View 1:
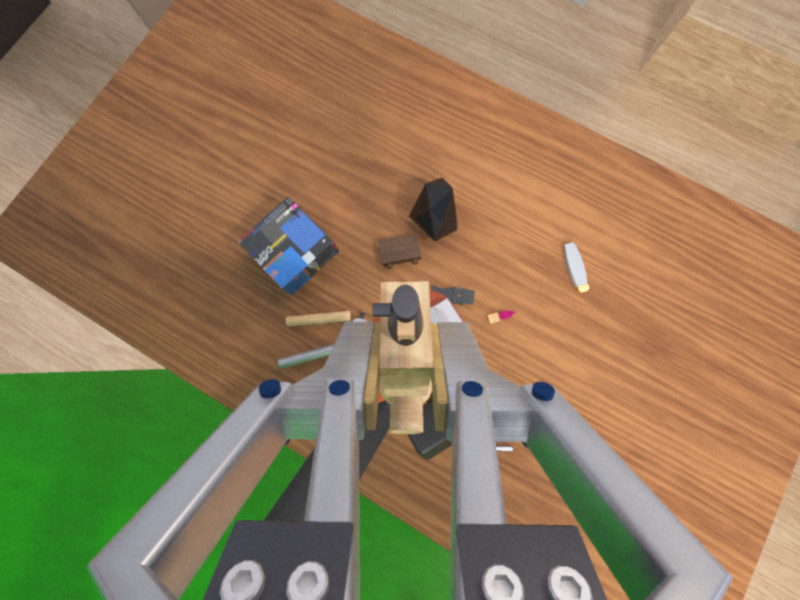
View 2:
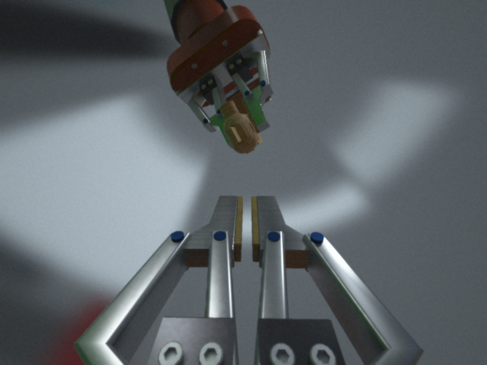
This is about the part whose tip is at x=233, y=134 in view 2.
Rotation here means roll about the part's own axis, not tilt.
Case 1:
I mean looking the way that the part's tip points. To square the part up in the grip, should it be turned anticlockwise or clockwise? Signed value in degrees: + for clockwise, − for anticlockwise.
1

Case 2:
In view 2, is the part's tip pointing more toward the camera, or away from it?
Toward
